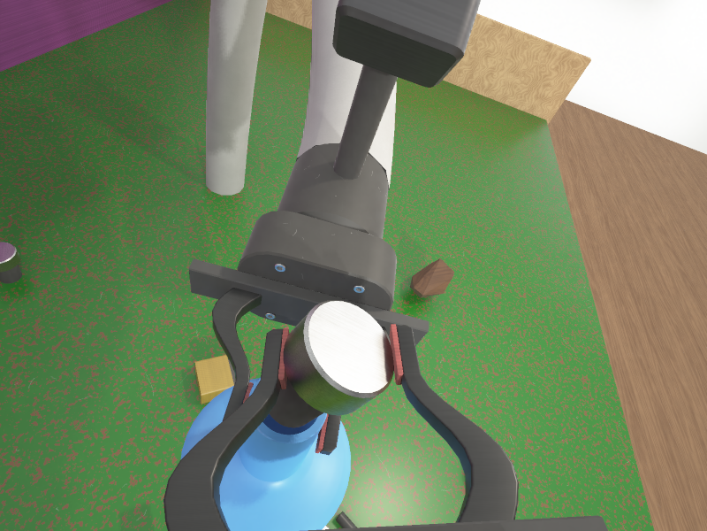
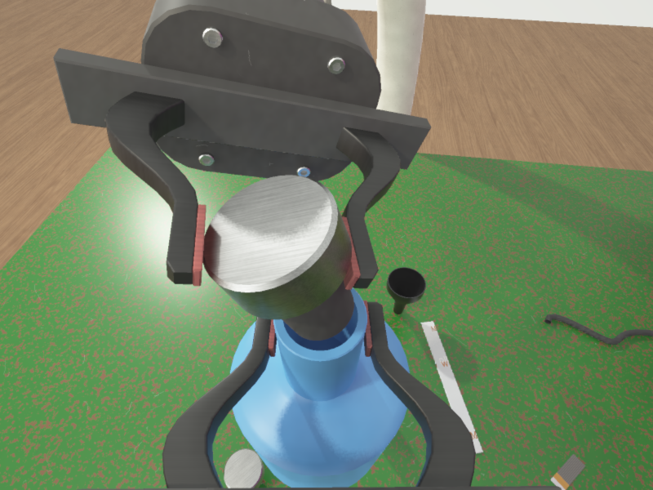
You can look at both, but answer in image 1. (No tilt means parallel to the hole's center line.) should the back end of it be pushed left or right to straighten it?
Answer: left
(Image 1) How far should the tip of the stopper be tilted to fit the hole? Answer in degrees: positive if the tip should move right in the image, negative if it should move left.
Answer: +17°
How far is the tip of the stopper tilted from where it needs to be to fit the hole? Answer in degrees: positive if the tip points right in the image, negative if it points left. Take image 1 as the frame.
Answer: -17°
